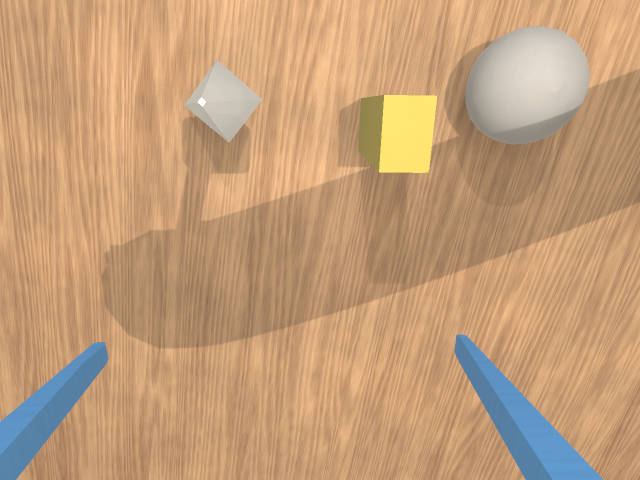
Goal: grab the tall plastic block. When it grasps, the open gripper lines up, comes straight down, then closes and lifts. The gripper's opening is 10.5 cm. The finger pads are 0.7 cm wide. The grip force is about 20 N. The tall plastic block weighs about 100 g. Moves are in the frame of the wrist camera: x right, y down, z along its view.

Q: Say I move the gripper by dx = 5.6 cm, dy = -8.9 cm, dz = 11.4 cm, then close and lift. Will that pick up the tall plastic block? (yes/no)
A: yes

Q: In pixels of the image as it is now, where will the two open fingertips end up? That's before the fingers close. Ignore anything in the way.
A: (307, 144) and (482, 142)

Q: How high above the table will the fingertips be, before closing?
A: 8.0 cm
